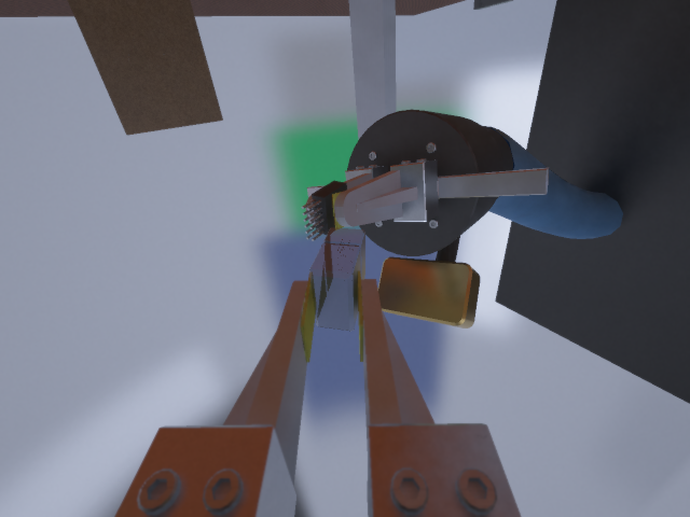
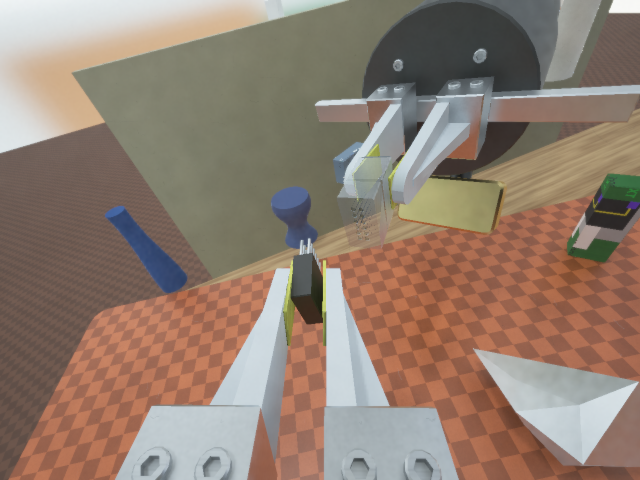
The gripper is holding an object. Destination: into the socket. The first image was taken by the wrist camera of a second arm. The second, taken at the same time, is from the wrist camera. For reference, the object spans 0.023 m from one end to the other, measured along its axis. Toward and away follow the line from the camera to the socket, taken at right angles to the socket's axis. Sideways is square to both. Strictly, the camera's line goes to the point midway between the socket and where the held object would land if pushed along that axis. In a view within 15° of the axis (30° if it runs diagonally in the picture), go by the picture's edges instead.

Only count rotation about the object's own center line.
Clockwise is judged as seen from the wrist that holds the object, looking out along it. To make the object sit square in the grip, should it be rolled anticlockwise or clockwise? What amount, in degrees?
14 deg clockwise
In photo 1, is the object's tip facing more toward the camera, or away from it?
toward
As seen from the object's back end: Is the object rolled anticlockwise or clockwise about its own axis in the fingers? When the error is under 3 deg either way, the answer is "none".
anticlockwise
